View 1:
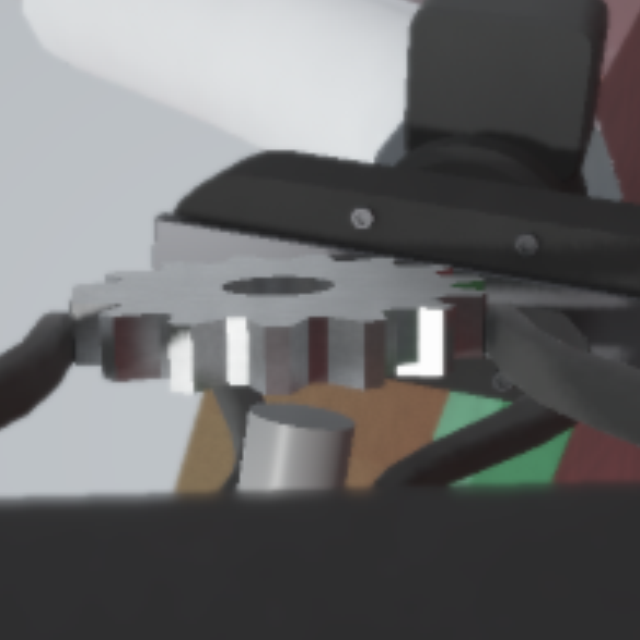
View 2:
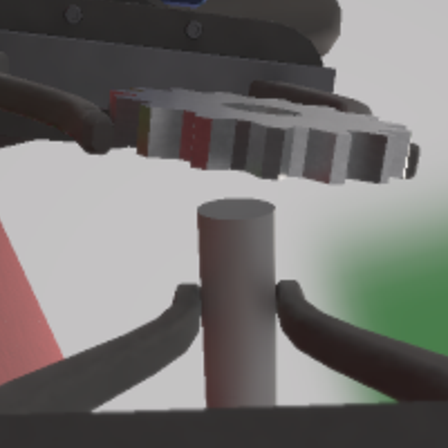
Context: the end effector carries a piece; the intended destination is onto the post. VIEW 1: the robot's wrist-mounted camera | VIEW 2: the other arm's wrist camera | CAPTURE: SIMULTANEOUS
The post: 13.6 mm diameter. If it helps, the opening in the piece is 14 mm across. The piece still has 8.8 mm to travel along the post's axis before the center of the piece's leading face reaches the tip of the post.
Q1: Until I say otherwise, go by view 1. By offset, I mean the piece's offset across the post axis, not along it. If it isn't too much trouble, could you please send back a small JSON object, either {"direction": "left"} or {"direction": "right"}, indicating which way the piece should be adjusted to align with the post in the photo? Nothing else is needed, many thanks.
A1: {"direction": "right"}
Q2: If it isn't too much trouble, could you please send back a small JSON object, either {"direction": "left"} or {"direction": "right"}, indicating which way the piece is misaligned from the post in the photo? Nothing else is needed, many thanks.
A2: {"direction": "left"}
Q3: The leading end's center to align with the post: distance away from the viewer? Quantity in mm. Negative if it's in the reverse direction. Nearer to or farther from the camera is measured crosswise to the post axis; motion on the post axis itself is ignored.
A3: 1.5
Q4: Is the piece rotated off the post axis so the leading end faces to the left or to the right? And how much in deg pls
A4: right, 9°
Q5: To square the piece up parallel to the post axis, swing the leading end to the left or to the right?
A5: left
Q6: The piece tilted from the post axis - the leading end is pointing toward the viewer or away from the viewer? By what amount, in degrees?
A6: away, 3°
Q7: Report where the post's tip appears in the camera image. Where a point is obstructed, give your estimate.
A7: (302,415)
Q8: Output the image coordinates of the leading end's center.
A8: (279,345)
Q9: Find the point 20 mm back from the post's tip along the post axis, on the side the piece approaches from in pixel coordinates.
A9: (325,259)
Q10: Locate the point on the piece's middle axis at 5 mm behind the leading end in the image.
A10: (278,305)
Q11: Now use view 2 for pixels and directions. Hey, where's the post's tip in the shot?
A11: (236,208)
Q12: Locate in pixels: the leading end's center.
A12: (256,153)
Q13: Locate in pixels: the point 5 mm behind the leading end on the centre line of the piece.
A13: (259,123)
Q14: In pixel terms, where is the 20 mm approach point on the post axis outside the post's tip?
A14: (232,89)
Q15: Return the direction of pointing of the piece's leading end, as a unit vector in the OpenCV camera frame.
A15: [-0.12, 0.93, 0.34]
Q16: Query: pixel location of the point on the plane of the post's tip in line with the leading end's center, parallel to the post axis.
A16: (256,204)
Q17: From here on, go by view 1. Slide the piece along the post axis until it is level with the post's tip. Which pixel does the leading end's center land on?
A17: (269,413)
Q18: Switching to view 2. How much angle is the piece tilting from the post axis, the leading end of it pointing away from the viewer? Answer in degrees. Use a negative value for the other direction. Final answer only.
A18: -5
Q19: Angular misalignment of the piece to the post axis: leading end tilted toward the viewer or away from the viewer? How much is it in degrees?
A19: toward, 5°
